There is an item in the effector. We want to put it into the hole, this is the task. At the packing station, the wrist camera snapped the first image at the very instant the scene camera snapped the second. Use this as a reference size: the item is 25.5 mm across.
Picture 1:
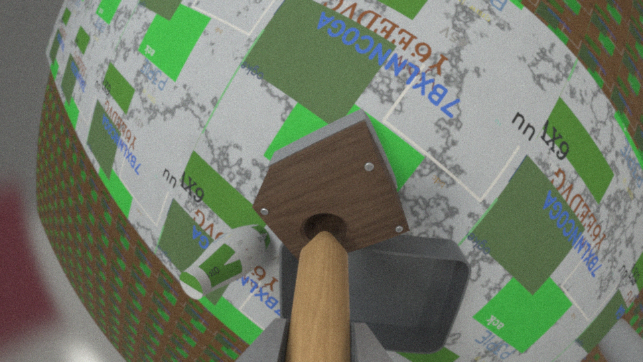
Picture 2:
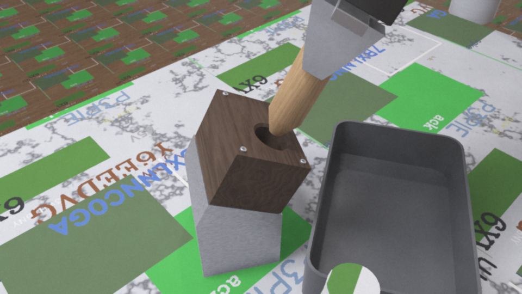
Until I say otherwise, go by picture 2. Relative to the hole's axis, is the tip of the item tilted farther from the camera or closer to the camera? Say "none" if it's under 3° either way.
none

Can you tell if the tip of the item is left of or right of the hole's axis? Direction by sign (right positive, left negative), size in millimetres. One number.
0.0

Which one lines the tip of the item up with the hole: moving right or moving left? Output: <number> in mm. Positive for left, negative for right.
0.0
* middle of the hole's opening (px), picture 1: (325, 232)
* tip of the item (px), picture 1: (324, 237)
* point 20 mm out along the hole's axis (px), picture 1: (323, 258)
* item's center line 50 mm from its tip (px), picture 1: (320, 315)
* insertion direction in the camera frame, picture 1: [0.05, -0.53, 0.84]
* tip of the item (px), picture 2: (275, 132)
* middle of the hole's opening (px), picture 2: (272, 136)
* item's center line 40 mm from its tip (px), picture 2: (302, 85)
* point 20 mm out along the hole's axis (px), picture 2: (285, 114)
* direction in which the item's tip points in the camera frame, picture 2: [-0.43, 0.73, 0.53]
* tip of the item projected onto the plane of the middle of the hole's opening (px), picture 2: (272, 136)
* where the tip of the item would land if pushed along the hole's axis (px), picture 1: (325, 232)
